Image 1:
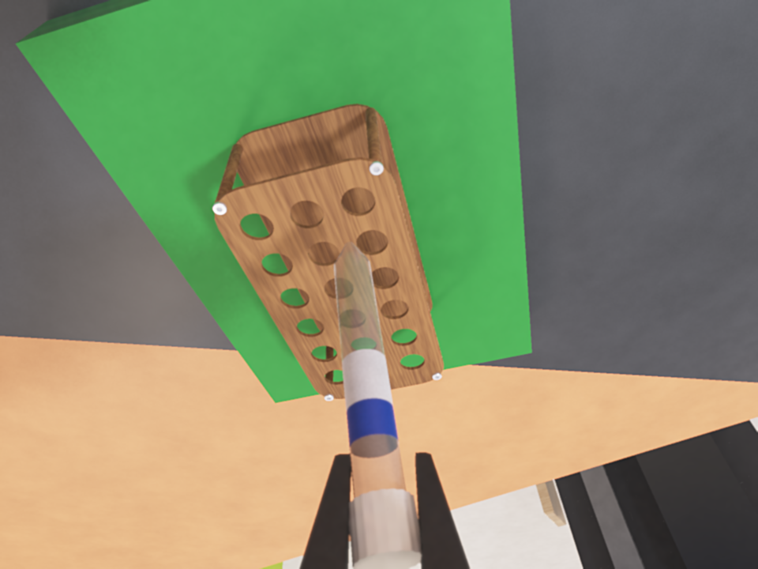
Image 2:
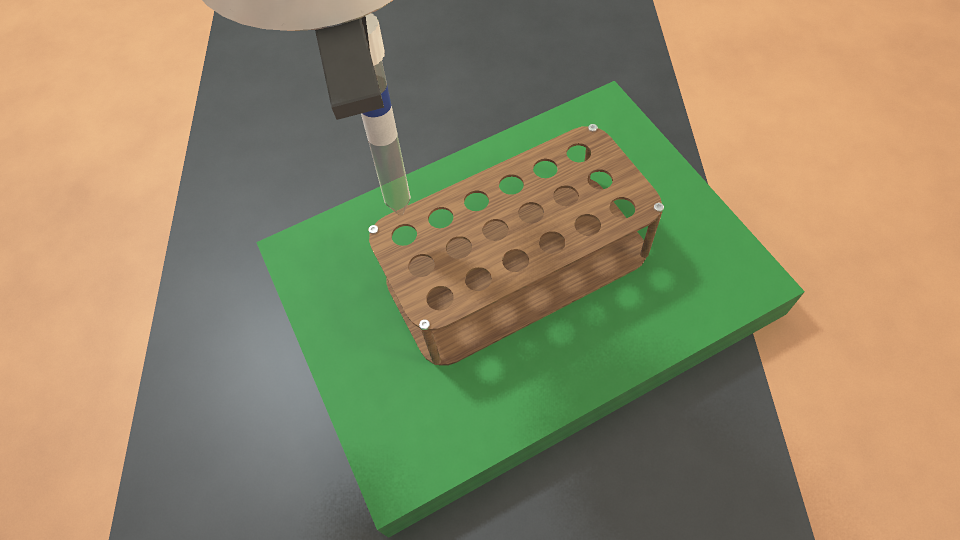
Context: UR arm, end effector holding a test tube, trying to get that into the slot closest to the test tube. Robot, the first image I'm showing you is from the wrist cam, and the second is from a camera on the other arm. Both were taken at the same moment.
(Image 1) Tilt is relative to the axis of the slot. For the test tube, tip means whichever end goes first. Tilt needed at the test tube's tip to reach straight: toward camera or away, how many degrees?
Away, 2°
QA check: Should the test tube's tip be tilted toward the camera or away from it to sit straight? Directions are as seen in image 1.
The tip should be tilted 2° away from the camera.
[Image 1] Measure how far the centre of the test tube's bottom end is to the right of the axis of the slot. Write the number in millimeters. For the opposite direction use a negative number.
-4
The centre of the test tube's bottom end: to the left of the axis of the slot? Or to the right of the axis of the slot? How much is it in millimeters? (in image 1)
Left, 4 mm
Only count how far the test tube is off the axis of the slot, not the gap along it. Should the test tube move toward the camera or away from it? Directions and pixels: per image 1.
toward
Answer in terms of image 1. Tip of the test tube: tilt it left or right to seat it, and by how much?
Right by 4°
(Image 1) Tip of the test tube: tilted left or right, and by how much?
Left by 4°
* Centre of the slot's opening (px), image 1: (358, 202)
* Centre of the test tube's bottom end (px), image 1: (349, 245)
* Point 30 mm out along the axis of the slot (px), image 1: (360, 249)
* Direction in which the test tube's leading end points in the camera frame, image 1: [-0.12, -0.71, 0.69]
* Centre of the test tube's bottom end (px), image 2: (400, 213)
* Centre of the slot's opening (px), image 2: (404, 234)
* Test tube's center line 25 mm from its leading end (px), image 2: (392, 179)
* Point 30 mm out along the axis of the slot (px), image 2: (393, 201)
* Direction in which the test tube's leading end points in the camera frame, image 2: [0.04, 0.54, 0.84]
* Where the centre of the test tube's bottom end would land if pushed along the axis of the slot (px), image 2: (408, 240)
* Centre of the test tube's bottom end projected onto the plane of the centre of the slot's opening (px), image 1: (348, 206)
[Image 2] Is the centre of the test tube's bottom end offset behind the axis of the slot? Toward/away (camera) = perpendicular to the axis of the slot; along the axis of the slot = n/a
No
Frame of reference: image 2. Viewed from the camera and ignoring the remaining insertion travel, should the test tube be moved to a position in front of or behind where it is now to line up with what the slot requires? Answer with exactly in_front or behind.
behind
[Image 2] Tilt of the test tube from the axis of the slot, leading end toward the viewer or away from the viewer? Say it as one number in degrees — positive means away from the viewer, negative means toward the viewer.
-4
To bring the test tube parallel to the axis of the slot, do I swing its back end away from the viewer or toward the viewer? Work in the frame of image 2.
Toward
